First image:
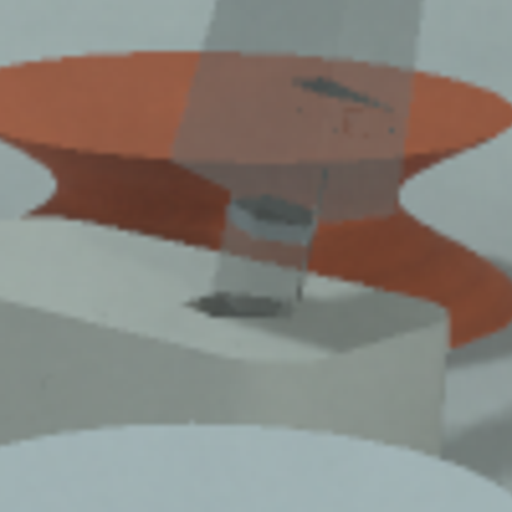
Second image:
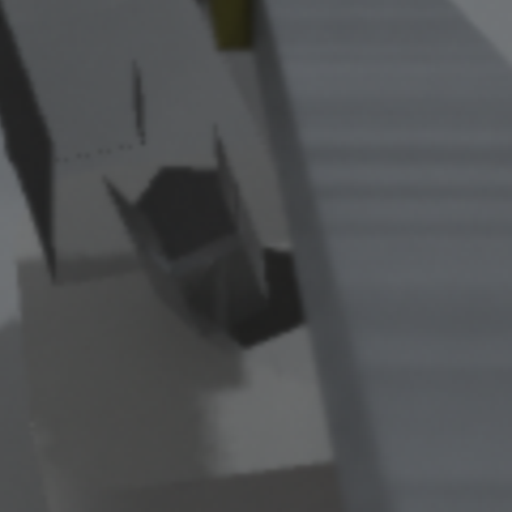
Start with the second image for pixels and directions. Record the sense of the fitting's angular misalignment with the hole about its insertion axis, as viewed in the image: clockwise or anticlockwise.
clockwise
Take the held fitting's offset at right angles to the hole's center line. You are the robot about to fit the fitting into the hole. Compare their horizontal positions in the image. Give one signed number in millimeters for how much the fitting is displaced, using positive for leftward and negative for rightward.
+2.9 mm
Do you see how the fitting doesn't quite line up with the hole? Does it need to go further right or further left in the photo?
It needs to go further right.
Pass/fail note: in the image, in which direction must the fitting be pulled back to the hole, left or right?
Right
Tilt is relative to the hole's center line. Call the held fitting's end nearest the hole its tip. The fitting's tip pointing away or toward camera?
away
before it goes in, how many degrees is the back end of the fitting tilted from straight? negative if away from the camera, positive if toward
+3°
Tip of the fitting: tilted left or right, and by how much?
Right by 10°
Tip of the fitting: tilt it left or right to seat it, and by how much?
Left by 10°
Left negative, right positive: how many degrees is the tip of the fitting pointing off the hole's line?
10°
